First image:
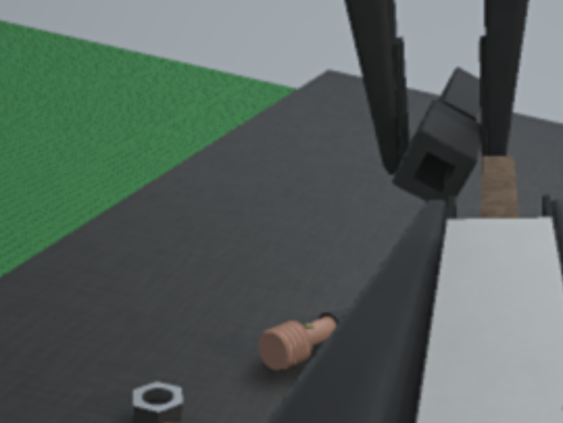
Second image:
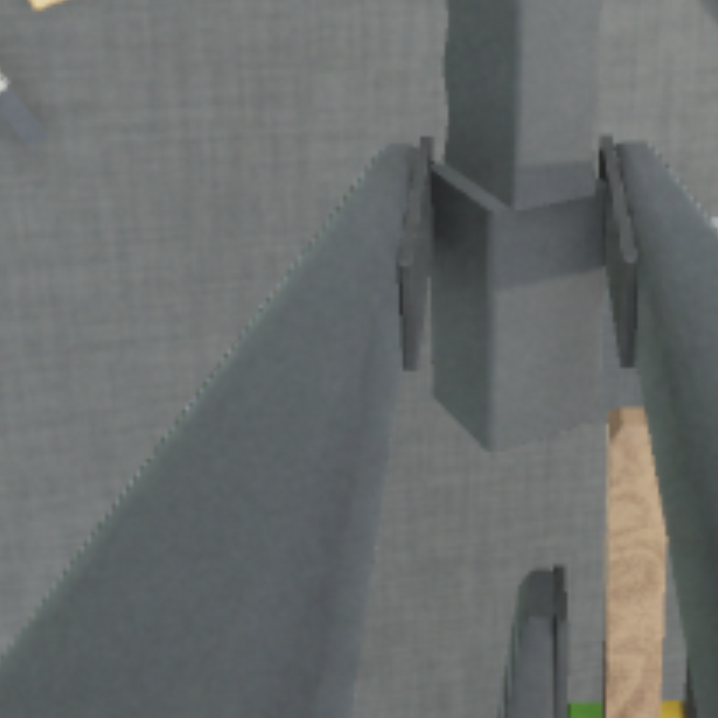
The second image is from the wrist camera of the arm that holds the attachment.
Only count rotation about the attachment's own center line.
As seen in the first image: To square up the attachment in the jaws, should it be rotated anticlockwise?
yes
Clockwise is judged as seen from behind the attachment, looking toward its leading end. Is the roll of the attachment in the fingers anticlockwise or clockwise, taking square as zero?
anticlockwise
